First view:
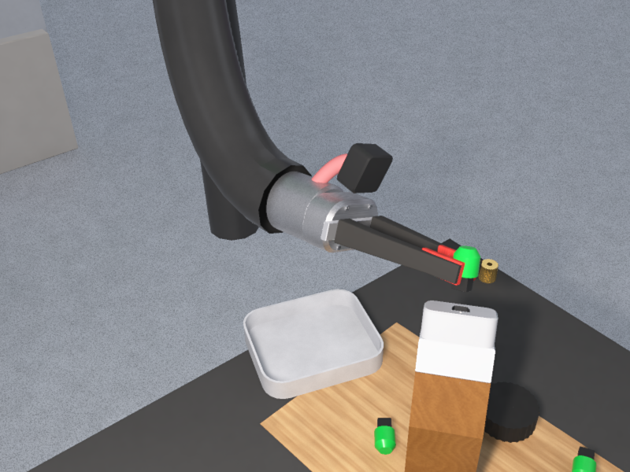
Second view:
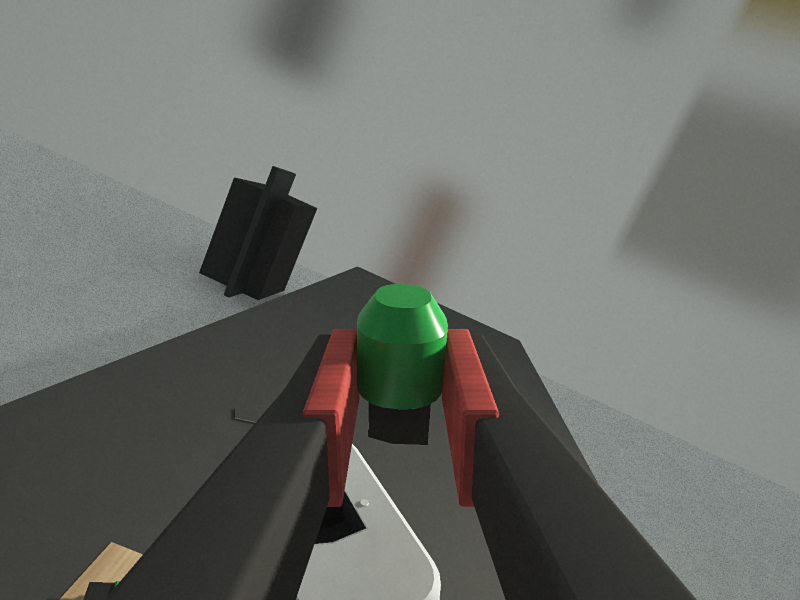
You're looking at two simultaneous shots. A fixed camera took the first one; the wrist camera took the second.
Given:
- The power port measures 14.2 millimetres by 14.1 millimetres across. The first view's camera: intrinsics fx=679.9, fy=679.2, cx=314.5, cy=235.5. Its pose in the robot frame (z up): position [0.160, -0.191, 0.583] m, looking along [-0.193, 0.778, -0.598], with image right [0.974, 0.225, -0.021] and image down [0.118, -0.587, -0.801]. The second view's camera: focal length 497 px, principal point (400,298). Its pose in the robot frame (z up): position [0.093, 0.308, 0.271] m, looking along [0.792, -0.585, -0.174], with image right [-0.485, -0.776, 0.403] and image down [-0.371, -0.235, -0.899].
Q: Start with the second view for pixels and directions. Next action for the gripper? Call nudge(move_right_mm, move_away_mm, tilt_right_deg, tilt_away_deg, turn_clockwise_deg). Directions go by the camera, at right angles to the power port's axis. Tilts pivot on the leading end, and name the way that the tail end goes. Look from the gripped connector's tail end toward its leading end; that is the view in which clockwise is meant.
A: nudge(-16.7, -6.8, 0, 0, -29)
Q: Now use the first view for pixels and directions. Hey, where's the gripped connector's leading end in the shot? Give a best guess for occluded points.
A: (462,289)
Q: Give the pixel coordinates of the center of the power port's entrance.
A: (460,308)
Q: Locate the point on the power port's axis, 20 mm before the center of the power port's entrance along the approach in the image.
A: (463,285)
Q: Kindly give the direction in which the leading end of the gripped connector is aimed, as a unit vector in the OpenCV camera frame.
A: [-0.08, 0.97, 0.21]
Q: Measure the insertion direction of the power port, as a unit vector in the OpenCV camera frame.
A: [-0.08, 0.97, 0.21]
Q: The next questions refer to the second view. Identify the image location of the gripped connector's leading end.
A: (397,425)
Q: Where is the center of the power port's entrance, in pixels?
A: (327,517)
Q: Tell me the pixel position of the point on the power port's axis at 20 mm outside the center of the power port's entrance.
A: (325,452)
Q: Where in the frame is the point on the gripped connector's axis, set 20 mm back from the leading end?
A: (401,352)
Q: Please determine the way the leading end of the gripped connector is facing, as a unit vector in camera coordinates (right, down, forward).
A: [-0.04, 0.91, 0.40]
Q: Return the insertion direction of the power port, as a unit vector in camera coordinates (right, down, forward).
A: [-0.04, 0.91, 0.40]
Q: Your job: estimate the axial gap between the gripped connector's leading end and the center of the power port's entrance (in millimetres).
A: 21.9 mm
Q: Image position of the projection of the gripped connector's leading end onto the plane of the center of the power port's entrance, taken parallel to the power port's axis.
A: (394,494)
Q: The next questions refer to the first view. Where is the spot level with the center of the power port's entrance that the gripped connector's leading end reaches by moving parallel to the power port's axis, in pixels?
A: (459,315)
